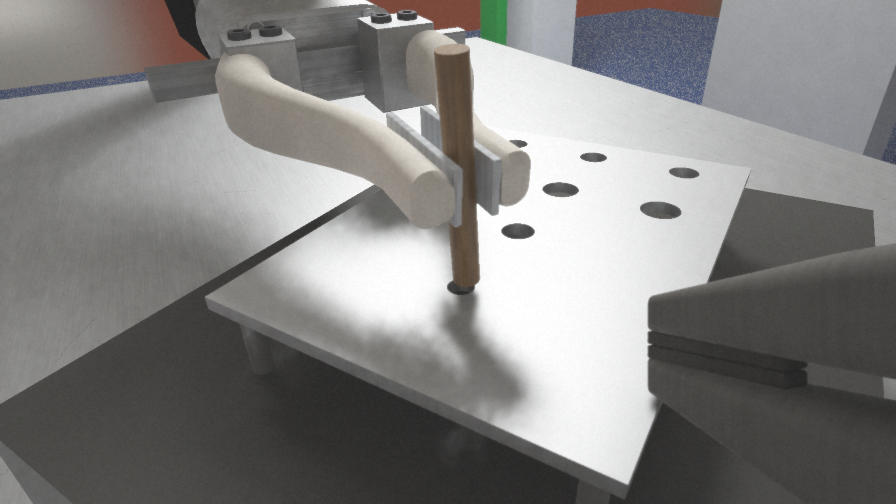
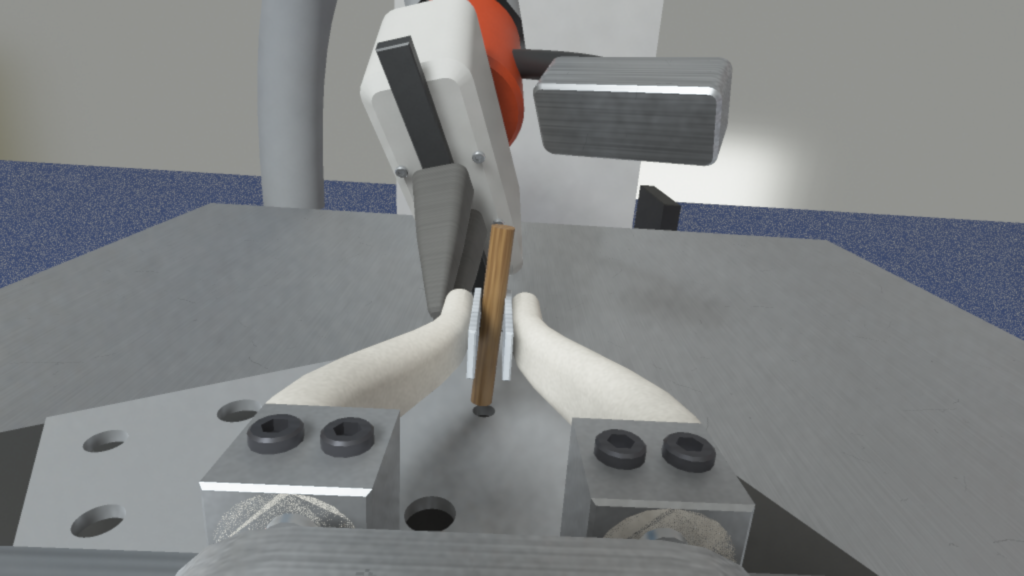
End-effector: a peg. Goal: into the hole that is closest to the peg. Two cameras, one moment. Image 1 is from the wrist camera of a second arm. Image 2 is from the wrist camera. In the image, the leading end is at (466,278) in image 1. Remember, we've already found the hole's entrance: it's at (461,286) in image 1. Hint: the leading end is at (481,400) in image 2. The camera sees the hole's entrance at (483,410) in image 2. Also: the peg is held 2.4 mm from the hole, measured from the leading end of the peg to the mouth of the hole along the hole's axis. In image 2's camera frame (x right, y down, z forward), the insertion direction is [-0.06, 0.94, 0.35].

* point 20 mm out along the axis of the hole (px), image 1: (458,201)
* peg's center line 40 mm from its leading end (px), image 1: (454,91)
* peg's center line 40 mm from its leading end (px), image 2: (499,254)
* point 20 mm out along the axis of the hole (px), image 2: (487,342)
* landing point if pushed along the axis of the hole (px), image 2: (480,408)
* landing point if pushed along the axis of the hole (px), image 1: (466,287)
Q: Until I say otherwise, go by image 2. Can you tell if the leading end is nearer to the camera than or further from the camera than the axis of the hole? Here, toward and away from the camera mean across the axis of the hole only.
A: further
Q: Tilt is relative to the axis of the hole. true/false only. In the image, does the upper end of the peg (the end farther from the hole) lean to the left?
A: false
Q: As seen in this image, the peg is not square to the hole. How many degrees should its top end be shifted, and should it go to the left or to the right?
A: 4 degrees, to the left
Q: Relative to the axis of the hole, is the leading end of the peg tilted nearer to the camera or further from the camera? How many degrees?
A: nearer, 4 deg
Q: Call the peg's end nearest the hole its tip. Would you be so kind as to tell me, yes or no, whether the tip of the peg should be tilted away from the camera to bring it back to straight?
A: Yes
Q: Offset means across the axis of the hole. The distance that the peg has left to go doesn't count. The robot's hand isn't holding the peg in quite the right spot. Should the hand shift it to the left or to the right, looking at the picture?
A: It should shift it to the right.
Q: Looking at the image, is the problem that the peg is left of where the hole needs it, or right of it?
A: It's left of it.
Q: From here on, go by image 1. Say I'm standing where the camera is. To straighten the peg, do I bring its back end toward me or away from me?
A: Away
